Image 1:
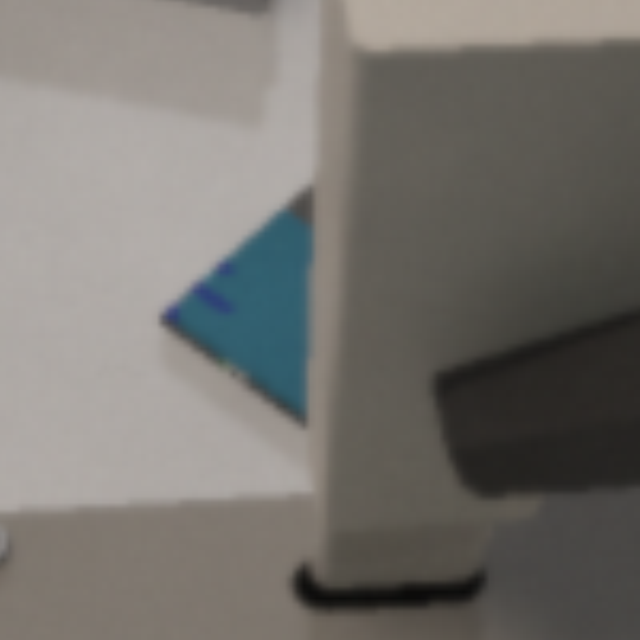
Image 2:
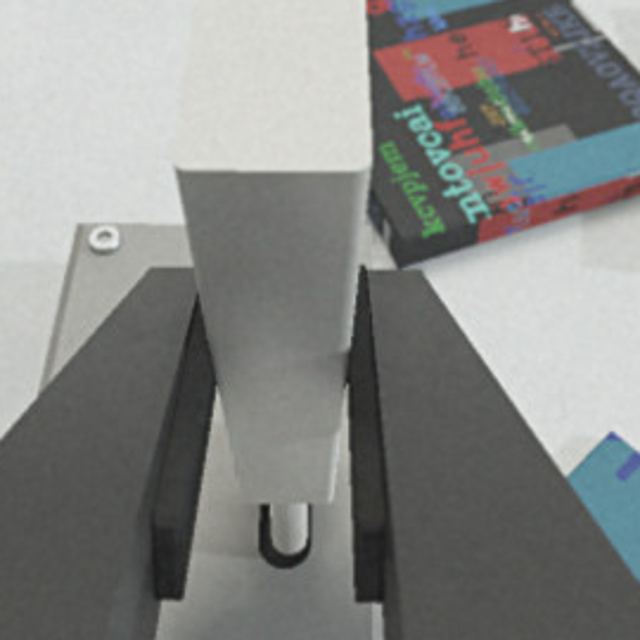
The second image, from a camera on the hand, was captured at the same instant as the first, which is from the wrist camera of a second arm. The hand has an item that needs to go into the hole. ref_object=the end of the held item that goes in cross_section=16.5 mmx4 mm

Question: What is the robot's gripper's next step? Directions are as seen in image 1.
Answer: It's lined up and straight, so push it straight in.
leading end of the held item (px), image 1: (394, 567)
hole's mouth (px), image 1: (388, 580)
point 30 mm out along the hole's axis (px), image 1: (443, 382)
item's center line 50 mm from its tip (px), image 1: (501, 185)
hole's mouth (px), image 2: (286, 491)
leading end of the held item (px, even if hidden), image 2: (290, 489)
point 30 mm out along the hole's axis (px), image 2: (282, 342)
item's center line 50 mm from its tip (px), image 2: (282, 206)
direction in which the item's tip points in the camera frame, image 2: [0.01, 0.78, 0.62]
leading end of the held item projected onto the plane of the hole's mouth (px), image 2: (290, 495)
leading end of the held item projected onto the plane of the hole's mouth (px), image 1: (392, 575)
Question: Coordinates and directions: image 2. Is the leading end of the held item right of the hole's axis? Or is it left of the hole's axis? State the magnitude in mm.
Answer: right, 0.5 mm
